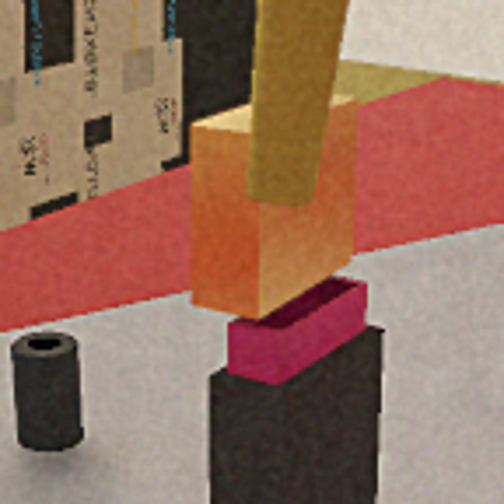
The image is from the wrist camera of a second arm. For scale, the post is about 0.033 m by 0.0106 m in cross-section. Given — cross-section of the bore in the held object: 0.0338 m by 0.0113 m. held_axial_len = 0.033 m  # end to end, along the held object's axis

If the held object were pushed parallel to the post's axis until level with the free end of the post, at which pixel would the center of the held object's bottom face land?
[275, 298]
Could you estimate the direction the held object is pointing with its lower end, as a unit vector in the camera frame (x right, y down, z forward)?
[-0.05, 0.94, 0.34]
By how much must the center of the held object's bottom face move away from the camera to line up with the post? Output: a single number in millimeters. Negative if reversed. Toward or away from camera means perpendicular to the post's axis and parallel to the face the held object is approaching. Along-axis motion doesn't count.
-1.3
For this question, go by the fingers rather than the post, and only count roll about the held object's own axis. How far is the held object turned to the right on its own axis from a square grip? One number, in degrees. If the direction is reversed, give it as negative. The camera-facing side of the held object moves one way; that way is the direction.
-30
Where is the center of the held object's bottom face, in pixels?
[275, 283]
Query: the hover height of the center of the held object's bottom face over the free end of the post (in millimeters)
2.9 mm
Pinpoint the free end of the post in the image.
[300, 301]
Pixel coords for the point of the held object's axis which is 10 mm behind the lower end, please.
[276, 232]
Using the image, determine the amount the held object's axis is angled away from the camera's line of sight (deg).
70°
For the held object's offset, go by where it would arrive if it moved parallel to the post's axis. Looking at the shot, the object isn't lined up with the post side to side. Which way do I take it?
Right
